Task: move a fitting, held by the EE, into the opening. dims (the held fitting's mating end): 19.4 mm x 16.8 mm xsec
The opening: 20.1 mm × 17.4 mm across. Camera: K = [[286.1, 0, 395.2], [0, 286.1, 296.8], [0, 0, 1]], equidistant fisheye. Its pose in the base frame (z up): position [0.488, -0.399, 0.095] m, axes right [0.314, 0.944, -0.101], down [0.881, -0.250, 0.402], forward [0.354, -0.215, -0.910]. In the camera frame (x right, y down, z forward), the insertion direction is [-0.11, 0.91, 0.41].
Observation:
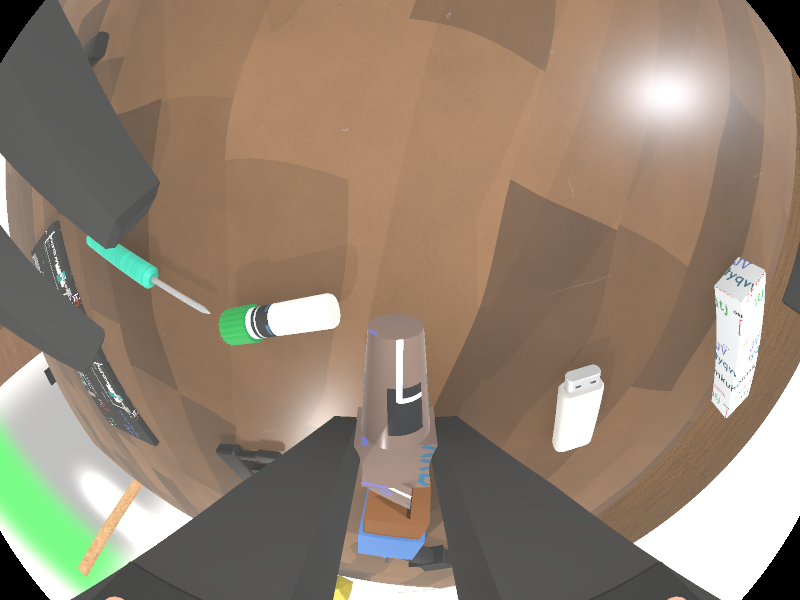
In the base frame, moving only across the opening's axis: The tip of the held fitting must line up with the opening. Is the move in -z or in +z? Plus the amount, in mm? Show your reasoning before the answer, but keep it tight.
Move right ≈ 2.6 mm, along [0.41, 0.90, 0.13]
Move away from the camera ≈ 2.1 mm, along [0.05, 0.12, -0.99]
z: 2.6 × 0.13 + 2.1 × -0.99 = -1.7 mm
Answer: 1.7 mm -z
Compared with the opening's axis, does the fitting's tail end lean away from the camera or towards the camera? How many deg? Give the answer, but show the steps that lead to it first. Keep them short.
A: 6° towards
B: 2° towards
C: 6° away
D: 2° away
Tip at (395, 490)
50 mm back along its center line: (395, 416)
If it were straight, that would be at (413, 415)
The difference has a component of 3.9 px towards the camera
At about 2.43 px/mm, that's 3.9 / 2.43 = 1.6 mm
Its tail end leans asin(1.6 / 50) = 2° that way, so its tip points away from the camera
Answer: B
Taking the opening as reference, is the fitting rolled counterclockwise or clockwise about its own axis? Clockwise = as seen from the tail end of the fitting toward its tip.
counterclockwise
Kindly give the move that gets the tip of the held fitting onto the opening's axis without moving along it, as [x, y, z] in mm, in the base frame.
[1.2, 2.5, -1.7]
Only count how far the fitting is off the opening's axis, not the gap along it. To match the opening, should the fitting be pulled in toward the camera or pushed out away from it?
Pushed out
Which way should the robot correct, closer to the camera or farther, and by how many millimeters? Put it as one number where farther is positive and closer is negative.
+2.1 mm
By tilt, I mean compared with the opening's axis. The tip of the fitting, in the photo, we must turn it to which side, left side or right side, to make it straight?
left
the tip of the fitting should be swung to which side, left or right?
left
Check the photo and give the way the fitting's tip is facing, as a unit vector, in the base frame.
[0.95, -0.32, -0.02]
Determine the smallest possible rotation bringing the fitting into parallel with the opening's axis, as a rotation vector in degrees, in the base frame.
[0, -1, -6]
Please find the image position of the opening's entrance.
(399, 499)
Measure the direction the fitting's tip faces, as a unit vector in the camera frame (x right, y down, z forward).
[0.00, 0.91, 0.42]
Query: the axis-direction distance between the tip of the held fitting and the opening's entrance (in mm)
12.8
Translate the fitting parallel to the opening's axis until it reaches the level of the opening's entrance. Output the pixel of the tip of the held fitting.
(392, 502)
